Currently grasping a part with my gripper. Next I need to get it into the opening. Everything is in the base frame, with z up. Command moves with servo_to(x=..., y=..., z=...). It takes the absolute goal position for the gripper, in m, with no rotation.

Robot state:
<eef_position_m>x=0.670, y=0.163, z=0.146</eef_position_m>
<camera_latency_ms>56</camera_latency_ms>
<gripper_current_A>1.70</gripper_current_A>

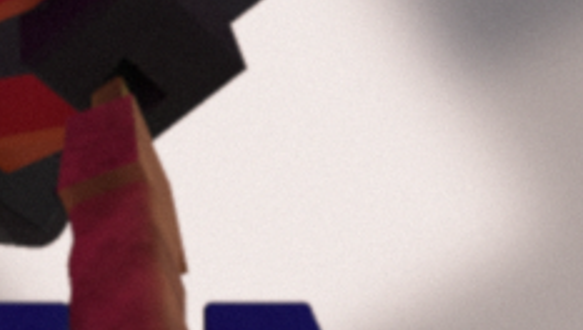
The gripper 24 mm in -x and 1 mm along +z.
servo_to(x=0.646, y=0.163, z=0.147)
